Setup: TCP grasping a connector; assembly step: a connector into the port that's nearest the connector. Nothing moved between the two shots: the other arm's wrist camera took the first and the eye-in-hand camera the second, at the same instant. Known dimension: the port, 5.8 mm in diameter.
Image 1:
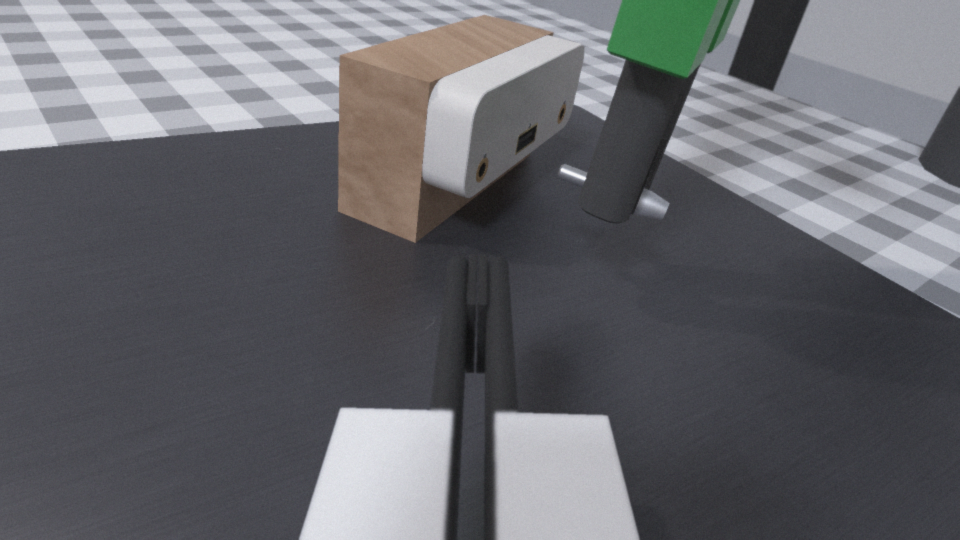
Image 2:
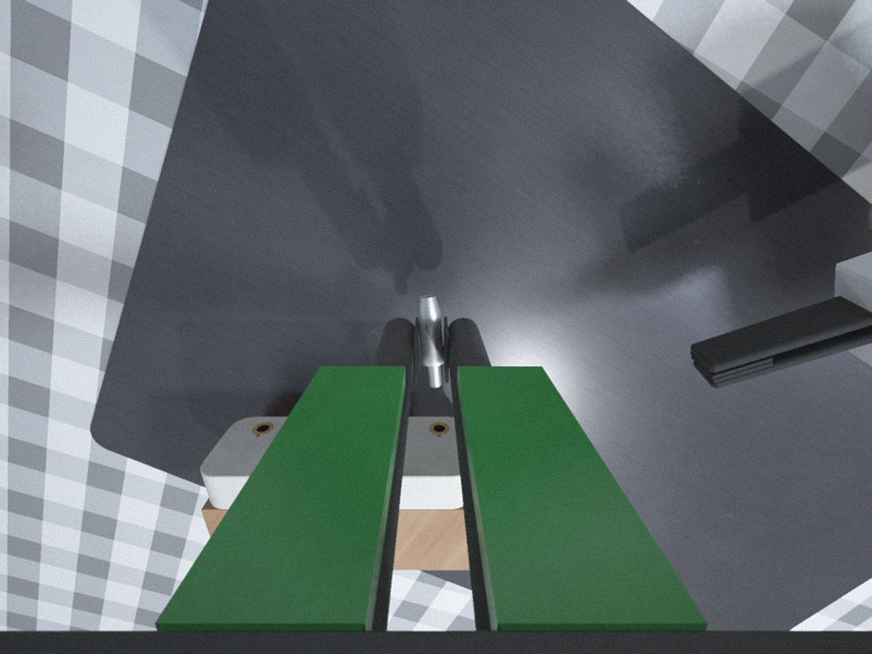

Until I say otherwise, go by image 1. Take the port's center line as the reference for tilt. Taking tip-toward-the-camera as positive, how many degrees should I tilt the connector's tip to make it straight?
-7 degrees

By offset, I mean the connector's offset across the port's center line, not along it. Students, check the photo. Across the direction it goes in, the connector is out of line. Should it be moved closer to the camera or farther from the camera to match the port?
Farther

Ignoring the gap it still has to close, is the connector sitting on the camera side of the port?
Yes

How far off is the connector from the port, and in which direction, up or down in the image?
8.7 mm up

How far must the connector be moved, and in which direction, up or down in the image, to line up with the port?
8.7 mm down

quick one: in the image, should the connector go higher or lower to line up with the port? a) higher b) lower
b

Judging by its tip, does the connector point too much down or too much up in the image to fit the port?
up

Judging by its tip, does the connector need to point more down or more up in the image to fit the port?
down

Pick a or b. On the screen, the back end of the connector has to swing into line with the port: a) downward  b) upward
b
